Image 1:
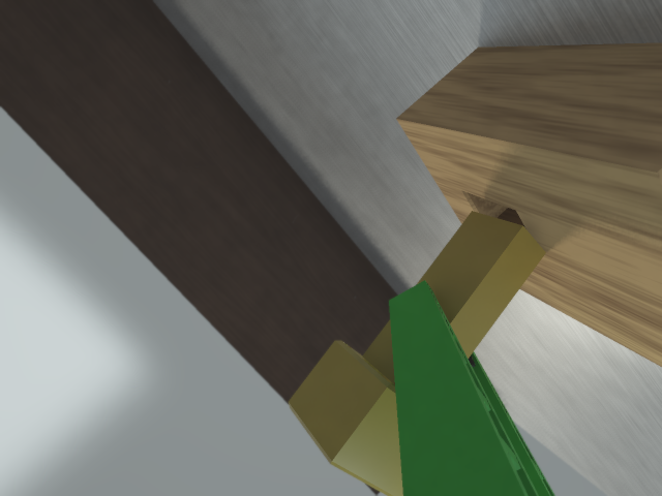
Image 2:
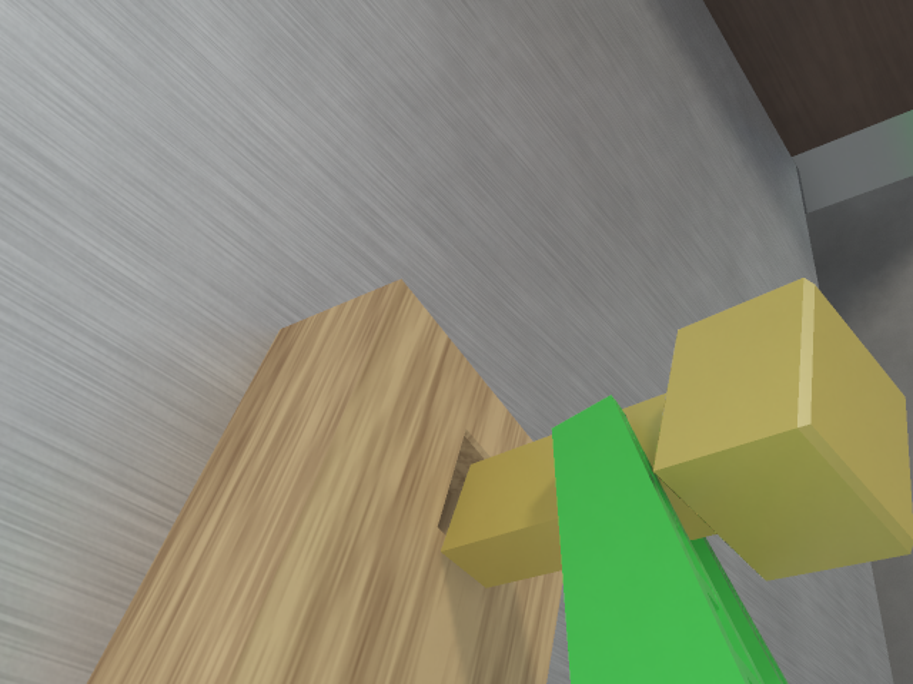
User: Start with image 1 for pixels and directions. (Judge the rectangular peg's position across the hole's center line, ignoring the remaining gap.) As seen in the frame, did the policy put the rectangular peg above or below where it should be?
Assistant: Below
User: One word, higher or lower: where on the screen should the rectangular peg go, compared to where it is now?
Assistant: higher
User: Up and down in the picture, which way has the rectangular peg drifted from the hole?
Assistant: Down
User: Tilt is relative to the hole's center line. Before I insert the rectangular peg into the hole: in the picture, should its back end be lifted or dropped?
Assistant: Lifted
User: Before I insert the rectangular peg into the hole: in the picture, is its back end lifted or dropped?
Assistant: Dropped
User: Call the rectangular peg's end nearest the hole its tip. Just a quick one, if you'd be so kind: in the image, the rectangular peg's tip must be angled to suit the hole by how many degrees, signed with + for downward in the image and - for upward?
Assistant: +10°
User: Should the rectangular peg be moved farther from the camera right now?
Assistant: Yes
